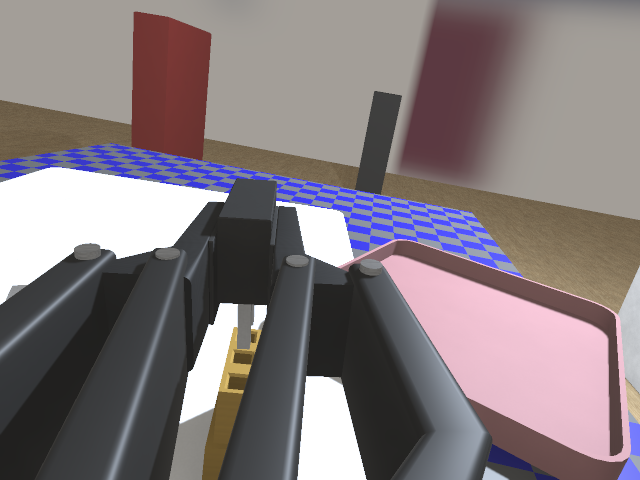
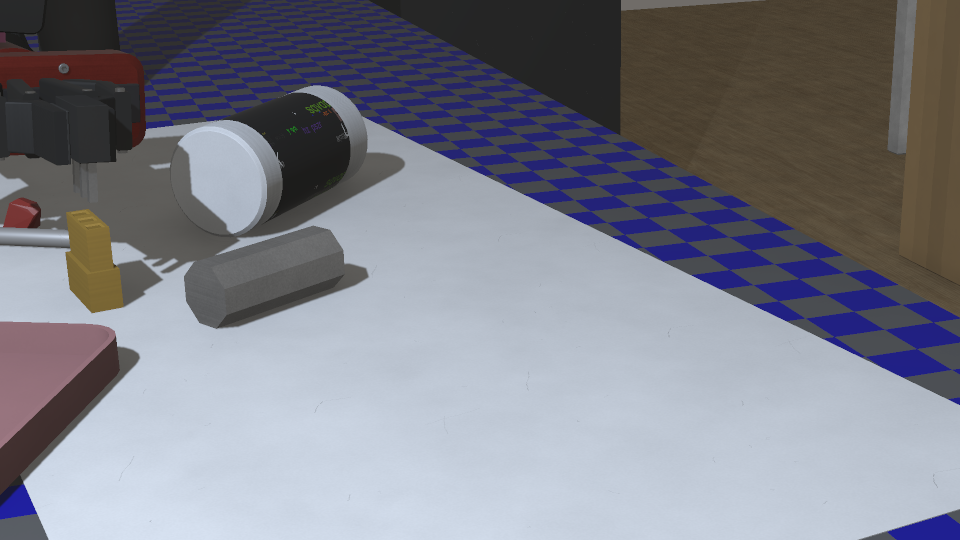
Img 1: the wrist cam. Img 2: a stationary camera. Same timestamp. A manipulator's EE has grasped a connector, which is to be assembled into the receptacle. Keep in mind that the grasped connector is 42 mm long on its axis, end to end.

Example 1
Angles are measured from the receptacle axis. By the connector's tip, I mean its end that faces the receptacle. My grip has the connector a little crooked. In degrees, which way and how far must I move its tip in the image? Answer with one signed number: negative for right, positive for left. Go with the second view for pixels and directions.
-4°
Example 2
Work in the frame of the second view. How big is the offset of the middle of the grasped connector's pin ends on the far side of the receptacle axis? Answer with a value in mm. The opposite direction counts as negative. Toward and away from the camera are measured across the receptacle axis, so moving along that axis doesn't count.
-3.1
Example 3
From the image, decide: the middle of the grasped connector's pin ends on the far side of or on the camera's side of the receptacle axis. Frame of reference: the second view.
camera's side
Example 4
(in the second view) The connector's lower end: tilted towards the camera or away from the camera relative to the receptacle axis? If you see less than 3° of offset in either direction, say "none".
towards
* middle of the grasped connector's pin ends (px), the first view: (248, 322)
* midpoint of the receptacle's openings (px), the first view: (242, 356)
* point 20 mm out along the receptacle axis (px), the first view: (249, 301)
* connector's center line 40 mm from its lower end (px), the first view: (251, 202)
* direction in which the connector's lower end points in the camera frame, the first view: [-0.09, 0.92, 0.38]
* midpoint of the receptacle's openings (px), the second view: (87, 219)
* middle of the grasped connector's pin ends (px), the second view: (85, 196)
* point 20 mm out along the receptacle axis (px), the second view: (82, 175)
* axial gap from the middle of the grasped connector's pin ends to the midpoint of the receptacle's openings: 11.0 mm
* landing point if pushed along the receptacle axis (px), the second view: (88, 221)
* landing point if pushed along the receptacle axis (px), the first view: (244, 351)
